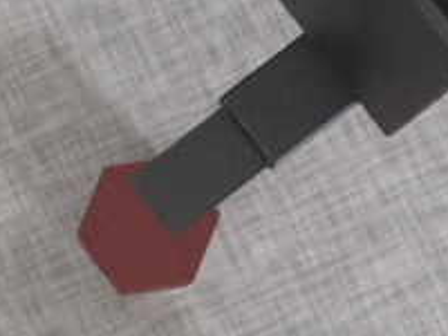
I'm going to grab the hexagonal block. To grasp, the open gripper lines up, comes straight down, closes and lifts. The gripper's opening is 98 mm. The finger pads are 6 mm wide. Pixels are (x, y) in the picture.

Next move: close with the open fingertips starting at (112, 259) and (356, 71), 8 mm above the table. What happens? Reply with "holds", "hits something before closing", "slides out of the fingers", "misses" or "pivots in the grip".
hits something before closing
